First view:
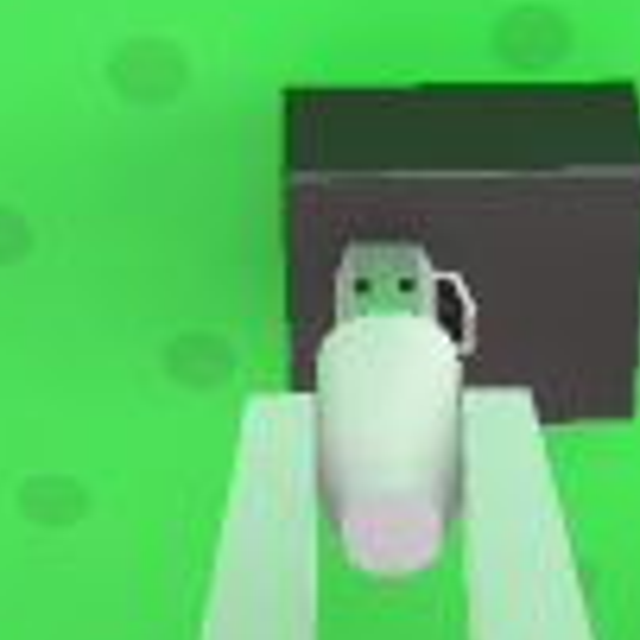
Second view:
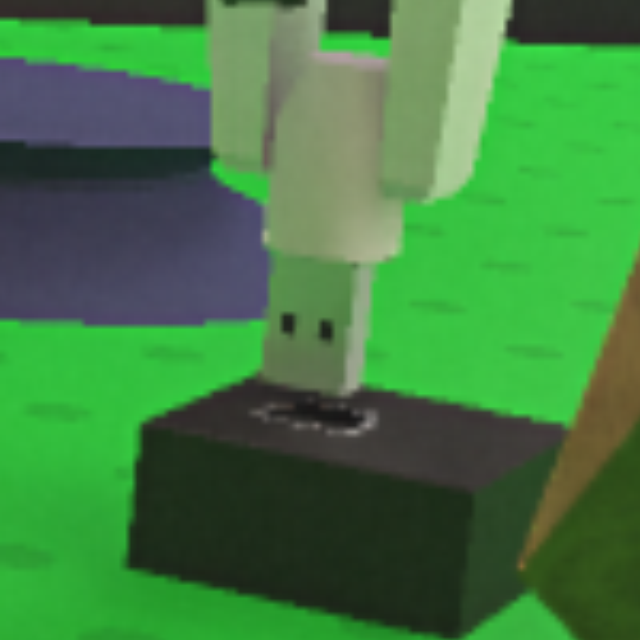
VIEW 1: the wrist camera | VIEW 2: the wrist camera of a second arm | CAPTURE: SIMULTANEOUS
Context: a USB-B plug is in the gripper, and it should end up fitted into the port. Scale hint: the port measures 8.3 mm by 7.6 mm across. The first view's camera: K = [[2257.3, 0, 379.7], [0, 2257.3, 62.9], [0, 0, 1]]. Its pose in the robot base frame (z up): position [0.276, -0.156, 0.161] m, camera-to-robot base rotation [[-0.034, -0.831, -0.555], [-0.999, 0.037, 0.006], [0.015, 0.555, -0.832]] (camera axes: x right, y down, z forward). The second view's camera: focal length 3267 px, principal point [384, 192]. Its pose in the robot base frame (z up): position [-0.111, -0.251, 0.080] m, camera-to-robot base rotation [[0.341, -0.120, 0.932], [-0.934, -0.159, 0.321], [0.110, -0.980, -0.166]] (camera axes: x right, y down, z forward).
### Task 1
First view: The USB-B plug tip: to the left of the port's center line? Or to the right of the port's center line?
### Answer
Left

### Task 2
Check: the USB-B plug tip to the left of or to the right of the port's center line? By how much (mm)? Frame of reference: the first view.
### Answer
3 mm left

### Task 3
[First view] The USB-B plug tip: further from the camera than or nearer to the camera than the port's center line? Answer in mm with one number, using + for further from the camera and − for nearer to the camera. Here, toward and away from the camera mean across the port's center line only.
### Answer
-5

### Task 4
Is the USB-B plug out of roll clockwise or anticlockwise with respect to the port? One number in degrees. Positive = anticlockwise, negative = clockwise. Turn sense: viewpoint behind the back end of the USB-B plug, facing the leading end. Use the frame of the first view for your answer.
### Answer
0
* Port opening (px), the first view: [417, 313]
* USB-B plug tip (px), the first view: [384, 276]
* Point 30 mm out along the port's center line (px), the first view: [429, 575]
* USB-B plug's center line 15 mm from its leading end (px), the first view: [388, 398]
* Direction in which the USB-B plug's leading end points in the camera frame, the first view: [-0.02, -0.56, 0.83]
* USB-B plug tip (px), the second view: [316, 383]
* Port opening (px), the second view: [320, 416]
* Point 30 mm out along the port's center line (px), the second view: [357, 78]
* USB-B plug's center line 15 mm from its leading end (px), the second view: [334, 218]
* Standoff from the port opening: 2 mm
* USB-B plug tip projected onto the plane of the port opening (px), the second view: [314, 400]
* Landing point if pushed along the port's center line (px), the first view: [384, 265]
